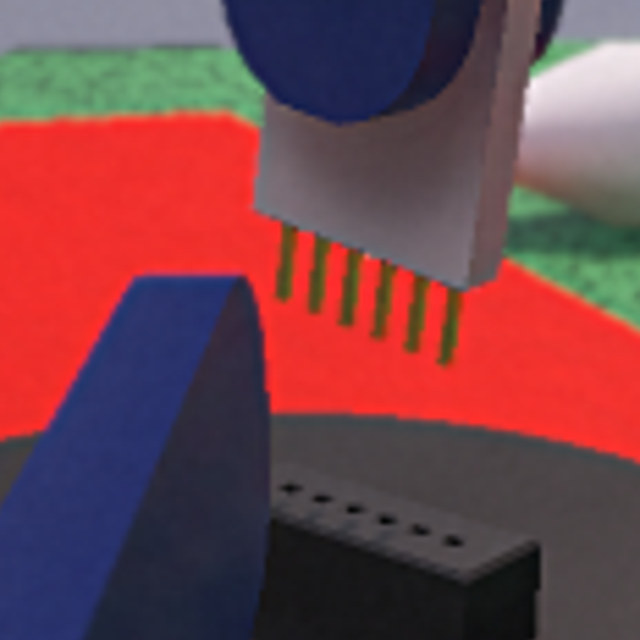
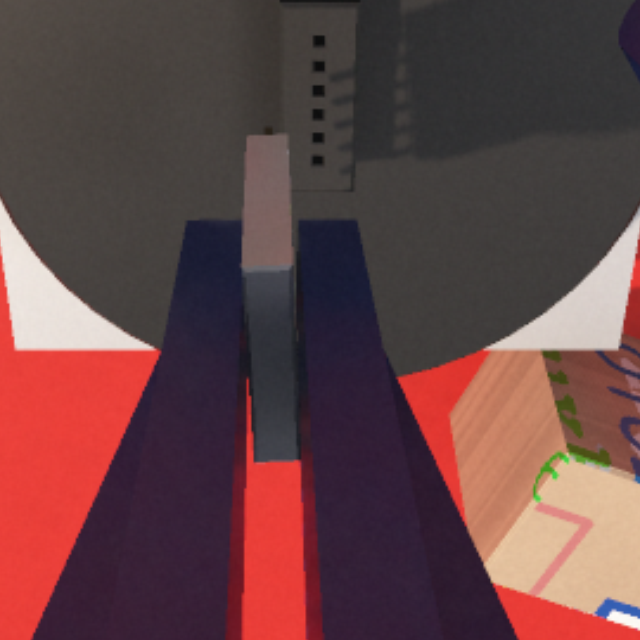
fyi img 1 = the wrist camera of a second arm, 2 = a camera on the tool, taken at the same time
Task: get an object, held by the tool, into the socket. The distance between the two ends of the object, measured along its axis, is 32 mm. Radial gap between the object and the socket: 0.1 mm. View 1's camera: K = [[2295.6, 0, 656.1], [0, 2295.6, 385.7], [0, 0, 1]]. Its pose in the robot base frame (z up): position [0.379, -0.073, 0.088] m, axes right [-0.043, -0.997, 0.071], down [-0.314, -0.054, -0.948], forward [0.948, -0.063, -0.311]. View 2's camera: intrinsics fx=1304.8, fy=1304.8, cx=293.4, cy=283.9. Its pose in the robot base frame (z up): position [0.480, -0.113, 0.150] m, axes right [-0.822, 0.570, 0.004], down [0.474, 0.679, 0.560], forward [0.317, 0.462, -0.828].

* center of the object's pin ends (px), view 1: x=362, y=331
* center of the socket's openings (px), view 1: x=370, y=513
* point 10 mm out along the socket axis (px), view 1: x=375, y=357
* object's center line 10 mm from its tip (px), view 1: x=382, y=179
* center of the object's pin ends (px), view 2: x=271, y=195
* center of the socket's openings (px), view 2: x=318, y=103
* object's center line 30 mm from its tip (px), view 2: x=272, y=359
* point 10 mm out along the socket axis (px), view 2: x=320, y=152
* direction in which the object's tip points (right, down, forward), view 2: [-0.02, -0.45, 0.89]
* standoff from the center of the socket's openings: 10 mm
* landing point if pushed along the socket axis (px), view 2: x=272, y=146
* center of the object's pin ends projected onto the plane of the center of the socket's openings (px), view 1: x=357, y=475

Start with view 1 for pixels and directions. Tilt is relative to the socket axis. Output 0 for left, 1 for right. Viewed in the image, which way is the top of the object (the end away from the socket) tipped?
1

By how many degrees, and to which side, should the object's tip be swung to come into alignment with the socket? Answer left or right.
5 degrees, right

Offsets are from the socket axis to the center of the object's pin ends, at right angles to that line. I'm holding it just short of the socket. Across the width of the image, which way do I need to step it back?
To the right.

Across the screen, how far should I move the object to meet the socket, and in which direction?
1 mm to the right

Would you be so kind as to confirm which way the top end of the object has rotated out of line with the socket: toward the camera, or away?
Toward

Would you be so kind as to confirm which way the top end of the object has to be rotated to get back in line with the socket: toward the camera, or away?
Away

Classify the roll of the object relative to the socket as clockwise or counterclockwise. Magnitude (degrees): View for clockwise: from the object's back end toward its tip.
counterclockwise, 2 degrees

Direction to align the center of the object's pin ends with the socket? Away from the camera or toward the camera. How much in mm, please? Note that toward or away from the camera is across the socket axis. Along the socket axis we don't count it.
toward, 6 mm

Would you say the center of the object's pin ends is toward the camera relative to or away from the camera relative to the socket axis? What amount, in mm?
away, 6 mm

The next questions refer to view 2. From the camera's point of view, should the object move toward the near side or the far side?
Toward the near side.

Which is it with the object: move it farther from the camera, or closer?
Move it closer to the camera, 5 mm.
